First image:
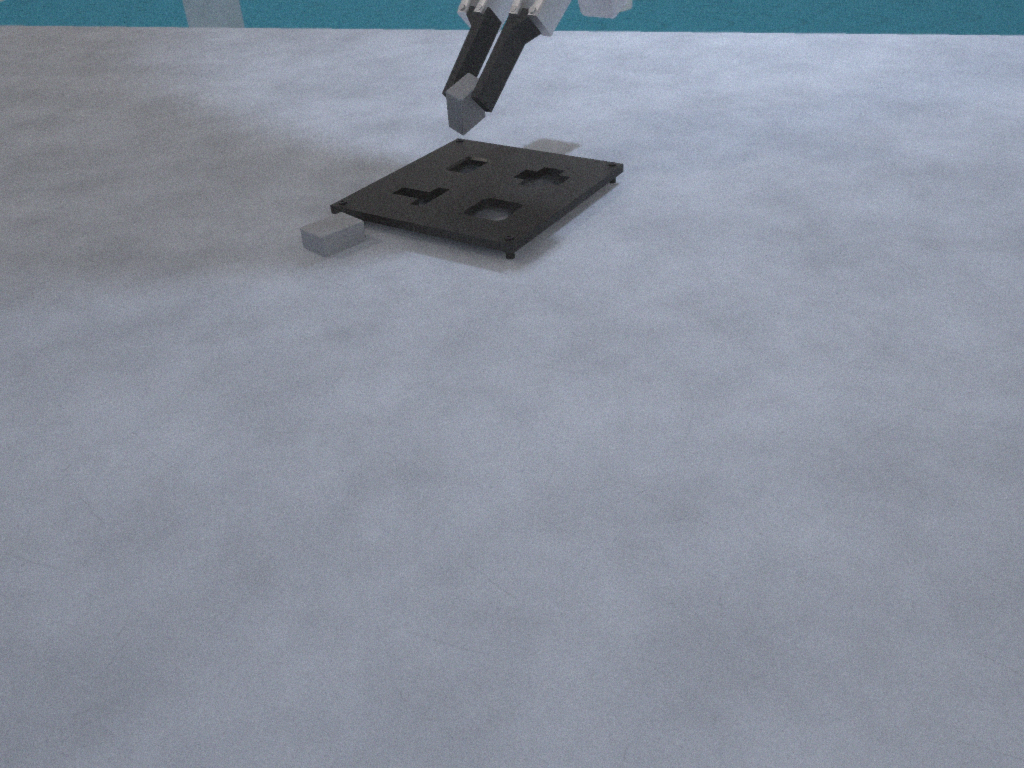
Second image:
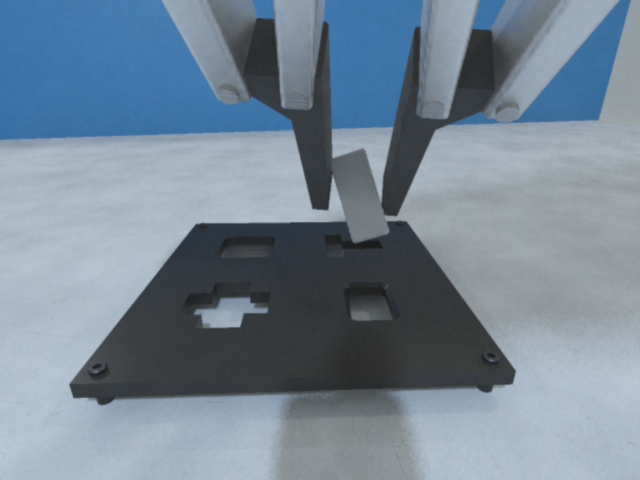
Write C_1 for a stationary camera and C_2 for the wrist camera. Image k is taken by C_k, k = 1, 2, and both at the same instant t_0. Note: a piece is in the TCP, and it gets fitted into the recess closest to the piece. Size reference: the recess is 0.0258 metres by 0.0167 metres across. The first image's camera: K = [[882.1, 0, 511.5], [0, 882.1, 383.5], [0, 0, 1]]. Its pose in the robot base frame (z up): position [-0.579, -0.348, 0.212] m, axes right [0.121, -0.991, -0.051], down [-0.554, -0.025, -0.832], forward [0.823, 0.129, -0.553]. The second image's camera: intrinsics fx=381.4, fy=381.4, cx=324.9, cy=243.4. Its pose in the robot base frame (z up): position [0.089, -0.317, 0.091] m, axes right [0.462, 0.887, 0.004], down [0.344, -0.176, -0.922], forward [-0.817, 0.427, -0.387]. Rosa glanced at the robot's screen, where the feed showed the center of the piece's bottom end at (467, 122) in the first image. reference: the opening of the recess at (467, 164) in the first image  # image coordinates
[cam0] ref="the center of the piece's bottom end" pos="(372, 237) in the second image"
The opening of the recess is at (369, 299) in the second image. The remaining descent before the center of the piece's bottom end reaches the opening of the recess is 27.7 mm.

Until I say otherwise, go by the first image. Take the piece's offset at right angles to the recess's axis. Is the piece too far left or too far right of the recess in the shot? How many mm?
Right, 1.8 mm

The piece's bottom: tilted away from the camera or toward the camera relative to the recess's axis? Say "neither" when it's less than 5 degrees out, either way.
Away

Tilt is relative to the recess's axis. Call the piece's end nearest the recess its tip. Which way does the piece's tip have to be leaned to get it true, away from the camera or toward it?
Toward

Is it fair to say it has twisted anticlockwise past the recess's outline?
No

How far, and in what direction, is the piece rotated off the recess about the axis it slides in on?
9 degrees clockwise

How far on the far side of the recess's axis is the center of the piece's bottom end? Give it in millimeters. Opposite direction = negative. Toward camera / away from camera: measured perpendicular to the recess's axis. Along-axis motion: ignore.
1.3

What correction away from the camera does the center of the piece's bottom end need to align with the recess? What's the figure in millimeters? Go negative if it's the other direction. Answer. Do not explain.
-1.3
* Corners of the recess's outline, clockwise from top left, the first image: (446, 169), (468, 156), (489, 160), (467, 172)
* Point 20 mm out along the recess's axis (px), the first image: (465, 134)
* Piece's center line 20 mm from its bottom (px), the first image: (465, 98)
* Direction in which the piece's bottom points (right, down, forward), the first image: [0.01, 0.49, 0.87]
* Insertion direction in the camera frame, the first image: [0.05, 0.83, 0.55]
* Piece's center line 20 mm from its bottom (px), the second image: (356, 184)
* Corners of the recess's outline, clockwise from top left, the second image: (345, 284), (384, 283), (397, 317), (352, 318)
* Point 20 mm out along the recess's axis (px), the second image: (372, 254)
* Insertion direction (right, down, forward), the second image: [0.00, 0.92, 0.39]
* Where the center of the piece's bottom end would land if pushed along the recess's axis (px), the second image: (368, 302)
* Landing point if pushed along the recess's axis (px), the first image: (470, 163)
